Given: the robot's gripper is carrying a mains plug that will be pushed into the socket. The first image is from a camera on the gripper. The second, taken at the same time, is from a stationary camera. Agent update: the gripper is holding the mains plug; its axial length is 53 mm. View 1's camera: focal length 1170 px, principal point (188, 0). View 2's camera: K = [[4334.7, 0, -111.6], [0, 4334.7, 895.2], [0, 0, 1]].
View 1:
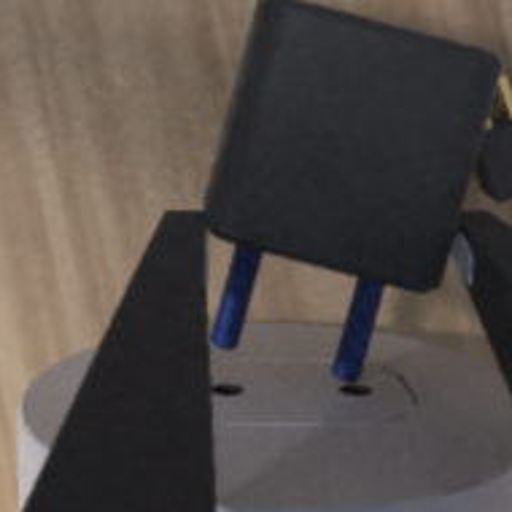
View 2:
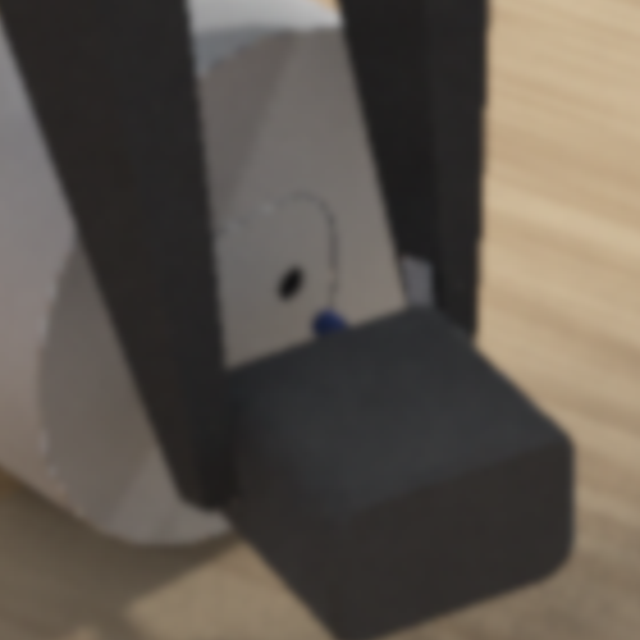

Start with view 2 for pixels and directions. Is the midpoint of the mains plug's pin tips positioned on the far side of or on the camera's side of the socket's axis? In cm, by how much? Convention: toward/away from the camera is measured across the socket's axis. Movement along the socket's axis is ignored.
0.32 cm to the far side
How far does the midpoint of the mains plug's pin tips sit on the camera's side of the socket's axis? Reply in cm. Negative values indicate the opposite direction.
-0.32
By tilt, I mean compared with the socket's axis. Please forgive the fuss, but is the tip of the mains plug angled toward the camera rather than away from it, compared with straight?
No
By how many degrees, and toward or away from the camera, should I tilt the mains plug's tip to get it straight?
12 degrees, toward the camera.
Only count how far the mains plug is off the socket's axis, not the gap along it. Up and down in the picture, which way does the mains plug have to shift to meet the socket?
Up
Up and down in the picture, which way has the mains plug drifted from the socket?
Down
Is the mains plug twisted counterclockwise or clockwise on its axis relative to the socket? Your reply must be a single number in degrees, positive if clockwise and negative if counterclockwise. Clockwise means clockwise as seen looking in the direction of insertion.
0
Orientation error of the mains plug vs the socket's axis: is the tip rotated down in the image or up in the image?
up
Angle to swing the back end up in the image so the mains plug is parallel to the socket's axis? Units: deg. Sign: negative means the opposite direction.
10
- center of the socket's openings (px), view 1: (291, 389)
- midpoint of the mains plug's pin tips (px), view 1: (283, 361)
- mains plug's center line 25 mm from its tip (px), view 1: (327, 202)
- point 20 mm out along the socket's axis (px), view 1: (291, 254)
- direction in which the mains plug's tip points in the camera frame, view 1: [-0.26, 0.97, 0.04]
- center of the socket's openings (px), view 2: (238, 312)
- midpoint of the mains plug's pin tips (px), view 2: (259, 341)
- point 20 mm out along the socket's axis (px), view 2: (342, 374)
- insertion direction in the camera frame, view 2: [-0.63, -0.48, 0.61]
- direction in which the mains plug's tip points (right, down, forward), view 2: [-0.40, -0.57, 0.72]
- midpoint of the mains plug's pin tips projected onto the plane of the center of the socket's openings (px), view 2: (244, 332)
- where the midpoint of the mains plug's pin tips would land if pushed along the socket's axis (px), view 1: (283, 381)
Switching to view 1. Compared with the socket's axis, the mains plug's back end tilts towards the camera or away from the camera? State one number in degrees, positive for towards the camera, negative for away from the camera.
0
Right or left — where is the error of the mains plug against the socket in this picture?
Left
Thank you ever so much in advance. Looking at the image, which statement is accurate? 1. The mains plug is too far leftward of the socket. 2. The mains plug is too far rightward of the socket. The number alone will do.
1
